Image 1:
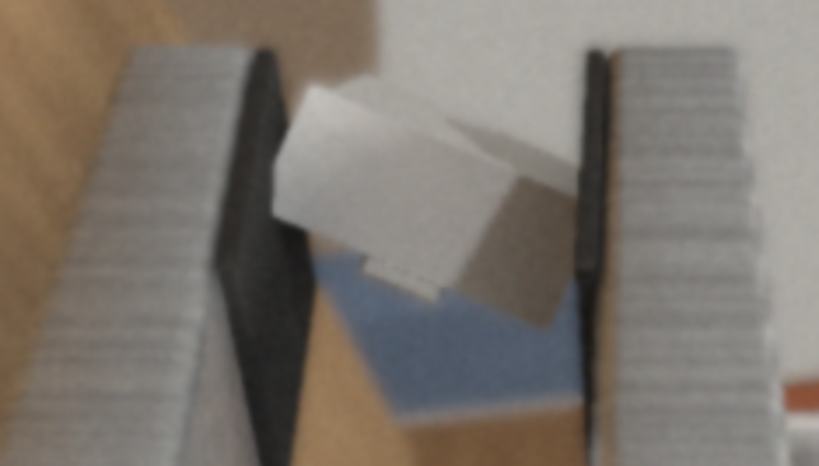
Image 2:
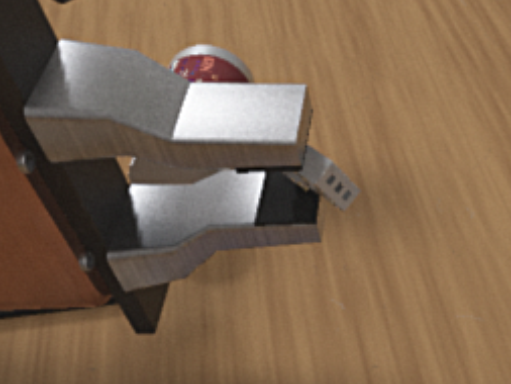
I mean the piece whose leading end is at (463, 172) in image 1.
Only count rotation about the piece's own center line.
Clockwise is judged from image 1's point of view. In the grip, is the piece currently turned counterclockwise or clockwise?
Clockwise
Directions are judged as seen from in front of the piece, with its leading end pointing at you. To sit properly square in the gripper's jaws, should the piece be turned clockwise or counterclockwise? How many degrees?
Clockwise, 23°
